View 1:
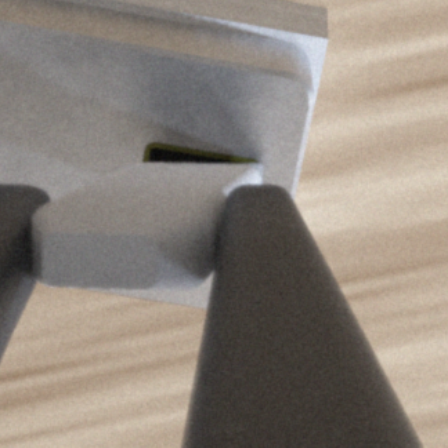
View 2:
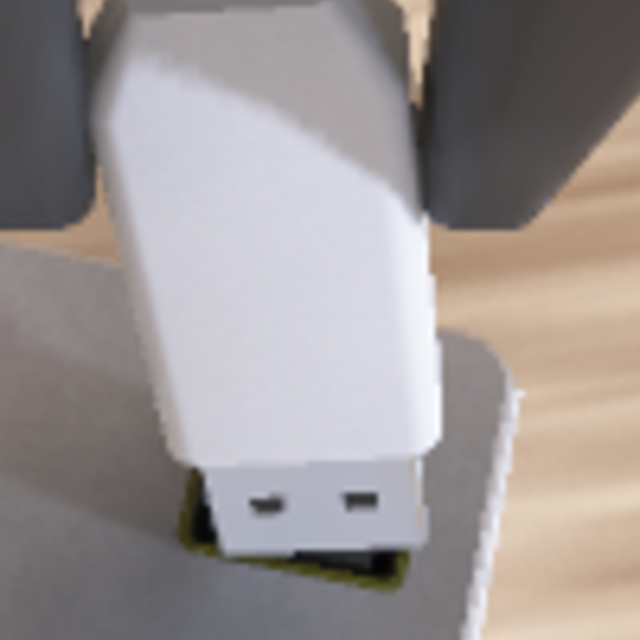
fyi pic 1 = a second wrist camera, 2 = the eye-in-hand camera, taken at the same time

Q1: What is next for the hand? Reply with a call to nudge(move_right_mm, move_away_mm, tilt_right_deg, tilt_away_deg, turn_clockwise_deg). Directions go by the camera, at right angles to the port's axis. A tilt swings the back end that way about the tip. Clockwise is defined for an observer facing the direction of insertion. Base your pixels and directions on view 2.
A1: nudge(-1.4, 0.0, 11, -13, 11)
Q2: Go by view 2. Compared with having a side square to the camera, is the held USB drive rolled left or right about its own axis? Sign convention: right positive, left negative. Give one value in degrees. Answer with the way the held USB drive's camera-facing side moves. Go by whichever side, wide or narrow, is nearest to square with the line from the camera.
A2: -8.1
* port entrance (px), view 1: [200, 175]
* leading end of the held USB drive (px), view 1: [211, 181]
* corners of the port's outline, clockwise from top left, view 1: [150, 146], [257, 164], [249, 203], [143, 185]
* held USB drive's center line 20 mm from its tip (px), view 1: [175, 207]
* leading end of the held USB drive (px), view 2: [322, 519]
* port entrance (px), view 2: [297, 521]
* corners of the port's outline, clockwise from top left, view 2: [203, 460], [408, 502], [393, 583], [186, 540]
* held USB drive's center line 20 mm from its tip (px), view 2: [290, 331]
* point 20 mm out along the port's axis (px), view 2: [316, 420]
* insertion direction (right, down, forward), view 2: [-0.04, 0.38, 0.92]
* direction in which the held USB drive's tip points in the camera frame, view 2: [0.10, 0.60, 0.80]
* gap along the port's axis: 1.4 mm
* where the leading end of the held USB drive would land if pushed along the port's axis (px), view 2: [321, 525]
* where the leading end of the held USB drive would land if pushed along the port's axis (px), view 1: [212, 176]
